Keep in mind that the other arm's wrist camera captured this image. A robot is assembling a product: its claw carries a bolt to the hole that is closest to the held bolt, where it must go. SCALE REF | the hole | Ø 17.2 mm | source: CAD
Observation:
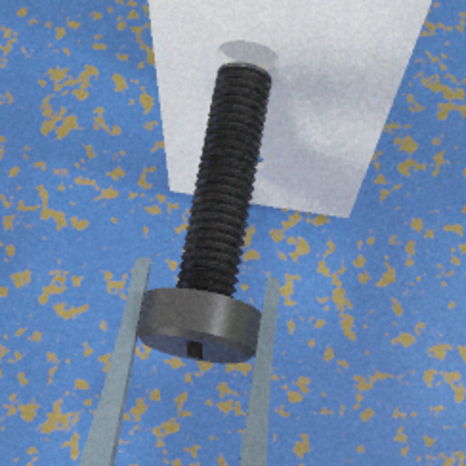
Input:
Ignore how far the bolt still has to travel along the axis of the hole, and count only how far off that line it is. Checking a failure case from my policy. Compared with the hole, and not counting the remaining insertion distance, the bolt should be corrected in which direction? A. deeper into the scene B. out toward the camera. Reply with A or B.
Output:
B
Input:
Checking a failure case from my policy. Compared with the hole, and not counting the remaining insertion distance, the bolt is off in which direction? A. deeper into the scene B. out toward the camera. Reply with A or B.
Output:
A
